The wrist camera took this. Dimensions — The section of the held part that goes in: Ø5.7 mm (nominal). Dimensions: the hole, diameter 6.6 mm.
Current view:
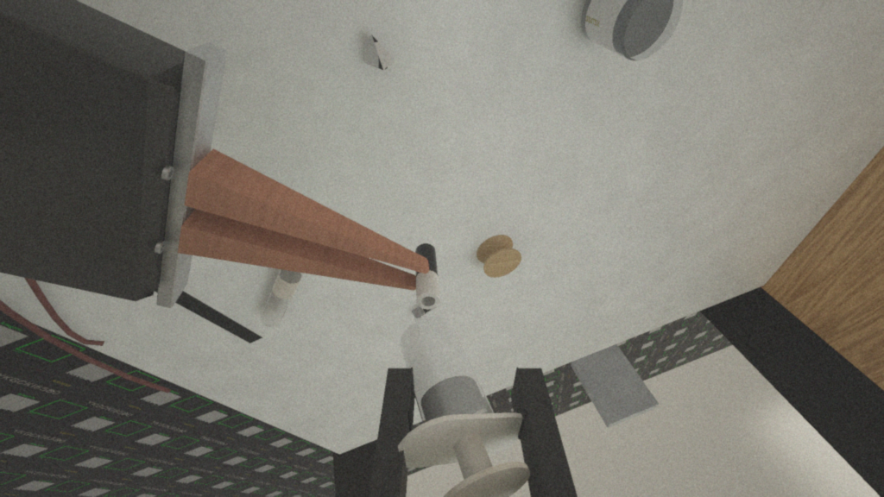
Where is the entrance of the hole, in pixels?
(428, 301)

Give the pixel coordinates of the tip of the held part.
(416, 307)

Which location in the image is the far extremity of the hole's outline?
(428, 306)

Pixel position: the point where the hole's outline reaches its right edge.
(435, 301)

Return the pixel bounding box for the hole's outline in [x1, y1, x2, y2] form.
[421, 296, 435, 306]

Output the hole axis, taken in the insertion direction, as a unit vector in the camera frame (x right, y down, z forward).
[-0.07, -0.61, 0.79]

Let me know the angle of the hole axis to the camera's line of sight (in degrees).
46°

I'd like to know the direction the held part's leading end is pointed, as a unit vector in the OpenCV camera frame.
[-0.32, -0.57, 0.76]

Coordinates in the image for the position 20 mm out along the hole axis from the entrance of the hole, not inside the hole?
(430, 336)

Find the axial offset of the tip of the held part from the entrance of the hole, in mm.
2.0 mm

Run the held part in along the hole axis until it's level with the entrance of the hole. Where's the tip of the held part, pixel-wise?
(416, 304)

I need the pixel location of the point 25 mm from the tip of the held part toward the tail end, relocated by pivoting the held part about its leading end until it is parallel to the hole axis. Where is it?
(417, 354)

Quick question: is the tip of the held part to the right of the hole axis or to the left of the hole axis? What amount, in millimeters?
Left, 5.5 mm

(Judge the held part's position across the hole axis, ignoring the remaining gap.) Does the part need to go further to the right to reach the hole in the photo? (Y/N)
Y

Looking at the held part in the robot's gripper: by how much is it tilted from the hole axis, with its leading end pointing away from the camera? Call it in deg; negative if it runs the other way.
1

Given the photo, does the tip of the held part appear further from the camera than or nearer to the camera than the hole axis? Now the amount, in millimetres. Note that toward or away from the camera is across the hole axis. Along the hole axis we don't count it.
Further, 1.7 mm

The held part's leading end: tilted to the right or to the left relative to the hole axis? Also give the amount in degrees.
Left, 14°

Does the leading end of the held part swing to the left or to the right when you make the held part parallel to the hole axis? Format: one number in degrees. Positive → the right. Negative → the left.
14

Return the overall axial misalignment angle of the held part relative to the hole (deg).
14°
